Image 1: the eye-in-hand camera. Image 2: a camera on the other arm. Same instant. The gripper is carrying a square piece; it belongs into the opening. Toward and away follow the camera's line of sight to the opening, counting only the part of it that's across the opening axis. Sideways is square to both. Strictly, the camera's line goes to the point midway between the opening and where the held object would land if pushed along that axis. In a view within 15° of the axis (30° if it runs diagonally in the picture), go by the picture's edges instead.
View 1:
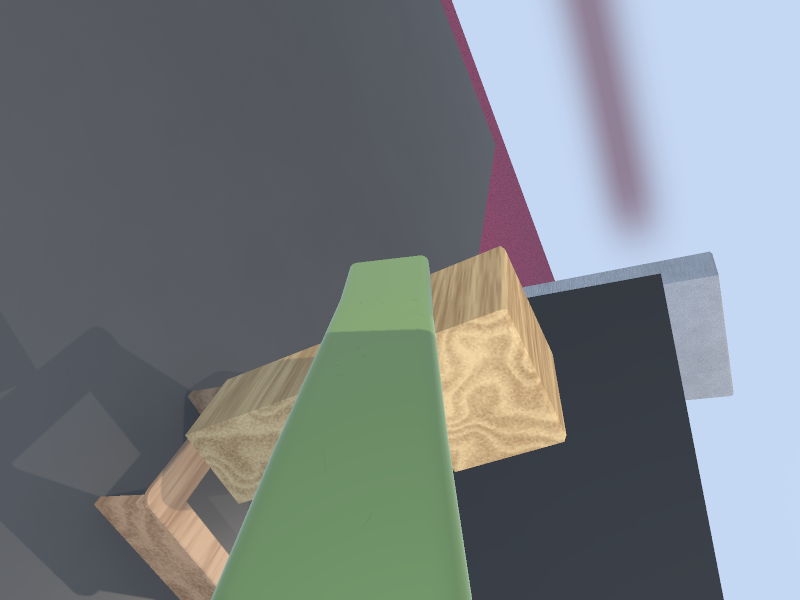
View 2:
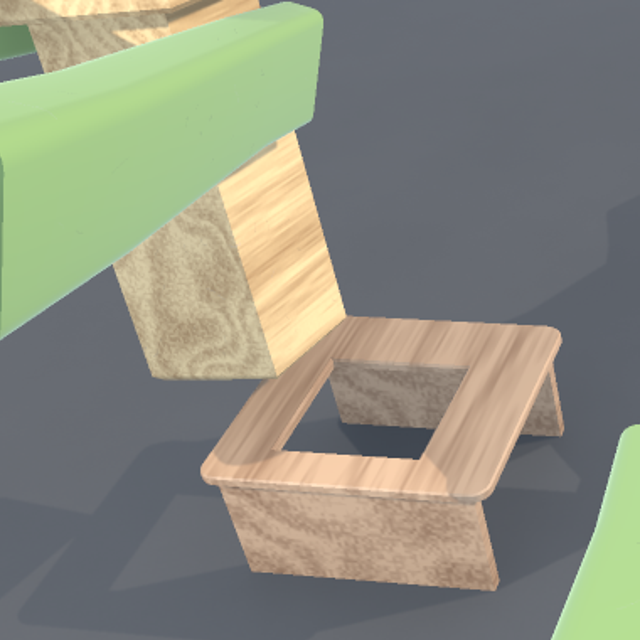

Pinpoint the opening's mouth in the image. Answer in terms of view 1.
(236, 494)

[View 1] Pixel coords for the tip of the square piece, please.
(229, 440)

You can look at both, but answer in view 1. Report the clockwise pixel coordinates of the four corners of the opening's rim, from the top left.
(237, 430), (277, 488), (236, 561), (187, 501)

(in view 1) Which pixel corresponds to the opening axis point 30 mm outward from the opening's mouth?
(307, 491)

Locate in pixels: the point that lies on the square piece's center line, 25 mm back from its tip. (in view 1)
(293, 418)

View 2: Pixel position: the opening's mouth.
(373, 406)

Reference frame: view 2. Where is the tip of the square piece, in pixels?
(253, 351)

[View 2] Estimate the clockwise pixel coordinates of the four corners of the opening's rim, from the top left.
(332, 359), (467, 367), (418, 458), (274, 448)

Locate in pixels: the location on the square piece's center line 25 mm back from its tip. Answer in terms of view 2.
(217, 236)

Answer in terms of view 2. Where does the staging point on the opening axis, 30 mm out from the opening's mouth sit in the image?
(339, 283)

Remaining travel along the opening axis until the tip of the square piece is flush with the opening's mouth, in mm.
11.6 mm

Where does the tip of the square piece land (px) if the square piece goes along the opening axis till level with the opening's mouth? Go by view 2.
(268, 396)

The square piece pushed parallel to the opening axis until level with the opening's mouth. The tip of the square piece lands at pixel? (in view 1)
(203, 442)

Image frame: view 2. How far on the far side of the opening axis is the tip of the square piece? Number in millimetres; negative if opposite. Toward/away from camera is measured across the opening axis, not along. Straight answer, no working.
13.6

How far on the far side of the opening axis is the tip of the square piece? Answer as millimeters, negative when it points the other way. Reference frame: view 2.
13.6

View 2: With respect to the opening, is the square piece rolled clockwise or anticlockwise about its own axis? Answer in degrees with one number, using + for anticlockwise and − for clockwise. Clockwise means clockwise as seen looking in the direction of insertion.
-4

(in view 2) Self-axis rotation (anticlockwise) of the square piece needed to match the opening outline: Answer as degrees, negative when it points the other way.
4

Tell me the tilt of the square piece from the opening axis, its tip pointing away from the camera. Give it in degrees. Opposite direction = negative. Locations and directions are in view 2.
-12

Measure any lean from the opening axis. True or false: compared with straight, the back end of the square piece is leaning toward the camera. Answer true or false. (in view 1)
false

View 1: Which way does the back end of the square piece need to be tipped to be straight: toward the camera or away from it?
The back end needs to be tipped toward the camera.
